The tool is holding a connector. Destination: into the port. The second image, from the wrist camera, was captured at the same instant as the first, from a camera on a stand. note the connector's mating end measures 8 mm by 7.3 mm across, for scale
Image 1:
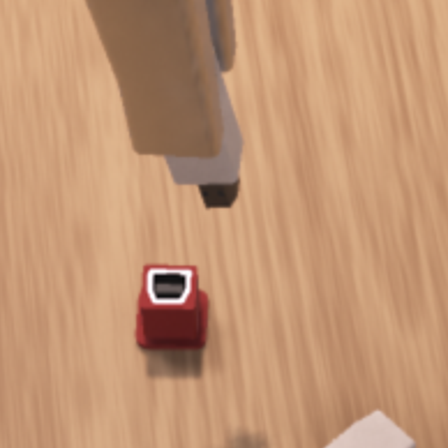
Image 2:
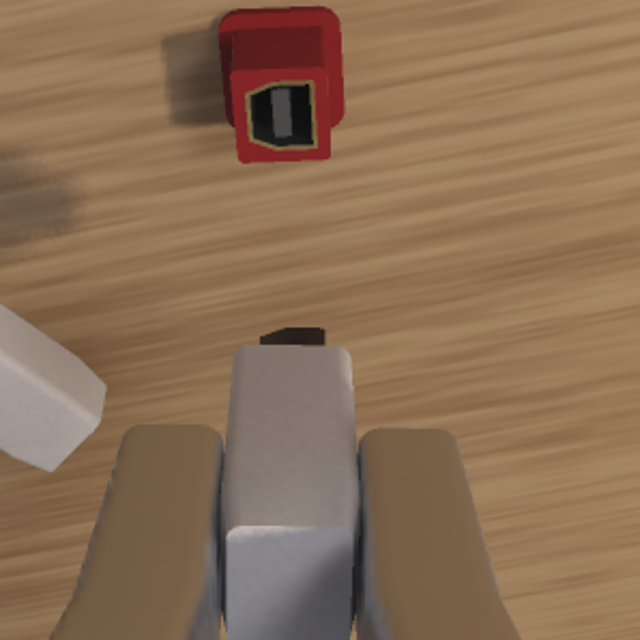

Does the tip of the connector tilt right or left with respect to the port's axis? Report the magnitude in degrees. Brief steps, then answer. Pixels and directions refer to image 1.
Tip at (220, 195)
10 mm back along its center line: (210, 167)
If it were straight, that would be at (218, 167)
The difference has a component of 7.8 px left
At about 4.67 px/mm, that's 7.8 / 4.67 = 1.7 mm
Its back end leans asin(1.7 / 10) = 10° that way, so its tip points right
Final answer: right, 10 degrees
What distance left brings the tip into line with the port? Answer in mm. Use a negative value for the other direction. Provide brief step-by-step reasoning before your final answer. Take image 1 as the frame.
Tip at (220, 195), port at (168, 286)
Gap along the axis ≈ 35.7 mm
Pushed straight in, it lands at (225, 285)
Its miss has a component of 56.8 px right
Scale that way ≈ 4.32 px/mm
Offset = 56.8 / 4.32 = 13.1 mm
Final answer: 13.1
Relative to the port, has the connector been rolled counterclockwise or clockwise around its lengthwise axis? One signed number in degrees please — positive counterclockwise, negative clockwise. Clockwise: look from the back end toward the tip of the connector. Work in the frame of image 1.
-4
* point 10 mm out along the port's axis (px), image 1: (166, 262)
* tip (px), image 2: (291, 359)
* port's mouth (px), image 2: (281, 116)
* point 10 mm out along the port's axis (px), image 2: (280, 151)
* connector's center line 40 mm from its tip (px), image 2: (289, 534)
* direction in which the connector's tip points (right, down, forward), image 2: [-0.06, -0.45, 0.89]
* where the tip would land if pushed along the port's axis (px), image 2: (293, 208)
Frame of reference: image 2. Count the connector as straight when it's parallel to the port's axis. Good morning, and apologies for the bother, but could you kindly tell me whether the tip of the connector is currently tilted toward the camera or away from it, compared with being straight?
Away
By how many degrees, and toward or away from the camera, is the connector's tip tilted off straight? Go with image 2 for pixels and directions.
10 degrees, away from the camera.
